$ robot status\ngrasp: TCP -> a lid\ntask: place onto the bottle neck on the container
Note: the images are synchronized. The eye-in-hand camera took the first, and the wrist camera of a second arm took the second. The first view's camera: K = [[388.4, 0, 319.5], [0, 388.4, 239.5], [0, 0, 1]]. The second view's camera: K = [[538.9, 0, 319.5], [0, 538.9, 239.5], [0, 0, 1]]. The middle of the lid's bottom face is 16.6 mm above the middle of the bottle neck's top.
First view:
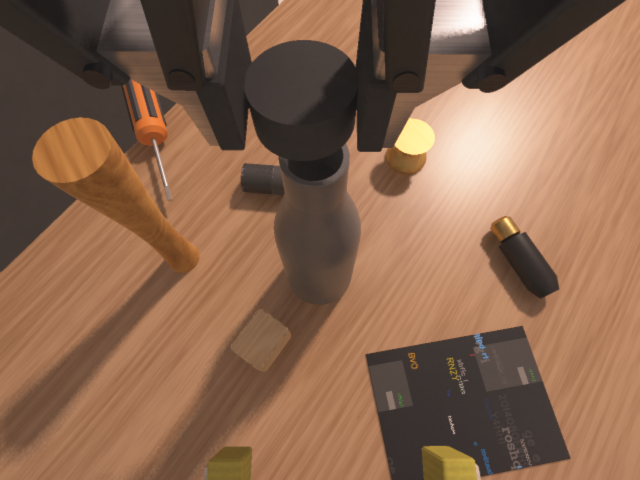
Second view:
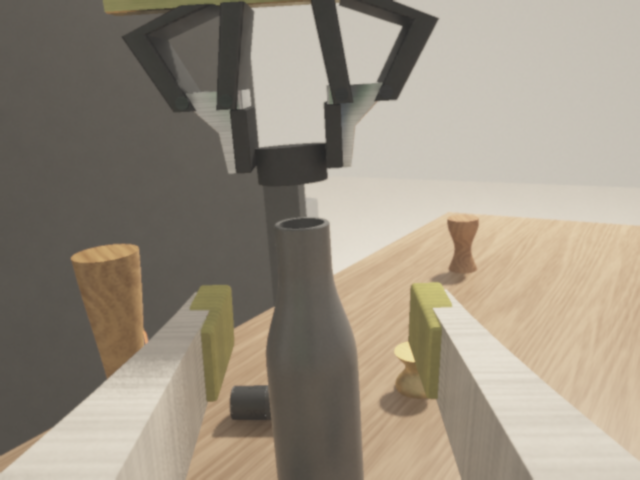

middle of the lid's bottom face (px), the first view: (304, 120)
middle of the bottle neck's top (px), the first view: (314, 155)
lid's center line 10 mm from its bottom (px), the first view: (302, 91)
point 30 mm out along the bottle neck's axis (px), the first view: (310, 82)
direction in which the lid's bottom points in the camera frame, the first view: [0.03, 0.41, 0.91]
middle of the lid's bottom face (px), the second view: (293, 181)
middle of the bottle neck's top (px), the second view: (301, 223)
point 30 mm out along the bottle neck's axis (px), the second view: (296, 145)
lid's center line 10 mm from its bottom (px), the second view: (291, 155)
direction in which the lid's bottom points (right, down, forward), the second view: [0.08, 0.97, 0.22]
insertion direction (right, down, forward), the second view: [0.06, 0.96, 0.26]
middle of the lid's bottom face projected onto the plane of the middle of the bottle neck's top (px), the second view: (296, 223)
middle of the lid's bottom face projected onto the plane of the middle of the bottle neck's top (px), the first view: (307, 155)

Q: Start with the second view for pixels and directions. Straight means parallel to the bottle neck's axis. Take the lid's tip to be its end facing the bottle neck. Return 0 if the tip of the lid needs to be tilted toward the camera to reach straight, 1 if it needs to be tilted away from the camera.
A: 1

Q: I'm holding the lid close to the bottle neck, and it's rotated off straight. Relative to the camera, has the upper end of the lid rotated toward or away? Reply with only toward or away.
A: away

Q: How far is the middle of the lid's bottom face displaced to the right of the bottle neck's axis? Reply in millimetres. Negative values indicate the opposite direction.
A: -2

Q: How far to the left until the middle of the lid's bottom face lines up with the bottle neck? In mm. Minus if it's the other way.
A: -2

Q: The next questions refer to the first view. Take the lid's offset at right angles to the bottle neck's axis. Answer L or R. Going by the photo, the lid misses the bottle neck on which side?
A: L

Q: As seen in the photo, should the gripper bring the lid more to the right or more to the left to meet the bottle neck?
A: It should bring it more to the right.
